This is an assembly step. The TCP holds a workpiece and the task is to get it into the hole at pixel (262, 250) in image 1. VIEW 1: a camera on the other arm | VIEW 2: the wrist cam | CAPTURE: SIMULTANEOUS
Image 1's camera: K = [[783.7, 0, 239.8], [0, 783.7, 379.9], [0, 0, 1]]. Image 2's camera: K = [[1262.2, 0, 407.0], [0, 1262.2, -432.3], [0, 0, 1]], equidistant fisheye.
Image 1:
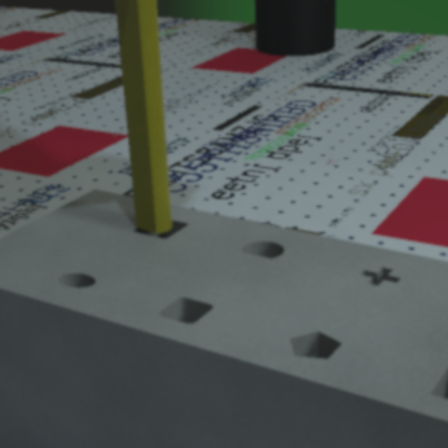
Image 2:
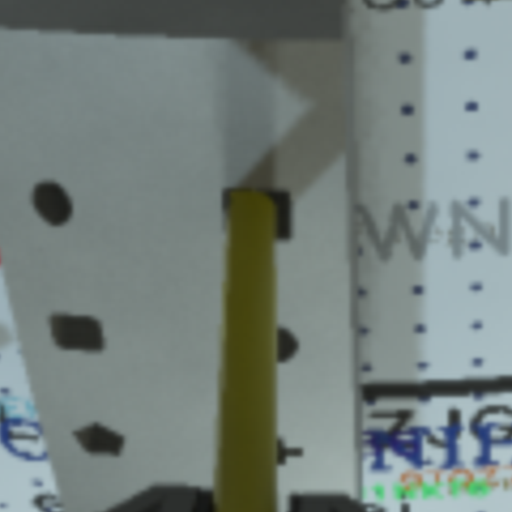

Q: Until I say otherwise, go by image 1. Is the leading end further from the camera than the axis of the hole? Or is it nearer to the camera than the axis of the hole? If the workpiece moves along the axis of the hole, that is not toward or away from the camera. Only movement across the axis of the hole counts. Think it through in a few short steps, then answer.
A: Image 1: leading end at x=154, y=227, hole at x=262, y=250
Image 2: leading end at x=246, y=211, hole at x=268, y=344
Let g be the gap along the axis, d the offset away from image 1's camera, and s the offset to the right in image 1
s ≈ -23.5 mm
In image 1 it looks 5.7 mm out along the axis: 0.91 g + 0.42 d + 0.03 s = 5.7
In image 2 it looks -18.4 mm out along the axis: 0.72 g - 0.46 d + 0.52 s = -18.4
Solving: g = 0.5 mm, d = 14.2 mm
Answer: further

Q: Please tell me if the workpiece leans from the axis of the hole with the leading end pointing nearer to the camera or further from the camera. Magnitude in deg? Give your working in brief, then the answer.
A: Leading end at x=154, y=227
30 mm back along its center line: x=142, y=88
If it were straight, that would be at x=139, y=90
The difference has a component of 2.7 px further from the camera
At about 1.27 px/mm, that's 2.7 / 1.27 = 2.1 mm
Its back end leans asin(2.1 / 30) = 4° that way, so its leading end points nearer to the camera
Answer: nearer, 4°

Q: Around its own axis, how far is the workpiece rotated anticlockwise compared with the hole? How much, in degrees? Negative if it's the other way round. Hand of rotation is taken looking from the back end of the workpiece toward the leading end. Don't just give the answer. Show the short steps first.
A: Across its leading end, its midline runs from x=143, y=231 to x=164, y=223
Matched to the hole, that would run from x=145, y=231 to x=162, y=223
So it's rolled about 11° clockwise
Answer: -11

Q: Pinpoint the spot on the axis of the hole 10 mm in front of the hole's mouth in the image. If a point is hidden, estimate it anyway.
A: x=262, y=205

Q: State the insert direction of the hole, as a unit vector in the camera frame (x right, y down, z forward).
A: [0.03, 0.82, 0.57]

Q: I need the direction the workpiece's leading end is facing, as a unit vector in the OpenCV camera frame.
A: [0.02, 0.86, 0.51]

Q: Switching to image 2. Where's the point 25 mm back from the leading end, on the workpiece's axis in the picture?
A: x=242, y=334

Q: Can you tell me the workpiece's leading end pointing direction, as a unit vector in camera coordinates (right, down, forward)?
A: [-0.09, -0.16, 0.98]

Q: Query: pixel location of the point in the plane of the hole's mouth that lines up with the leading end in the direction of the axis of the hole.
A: x=246, y=209

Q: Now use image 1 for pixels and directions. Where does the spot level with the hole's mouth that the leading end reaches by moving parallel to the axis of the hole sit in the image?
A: x=154, y=229

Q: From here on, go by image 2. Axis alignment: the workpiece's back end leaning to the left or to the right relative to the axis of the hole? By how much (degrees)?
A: right, 4°

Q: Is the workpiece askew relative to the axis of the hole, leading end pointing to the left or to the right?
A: left
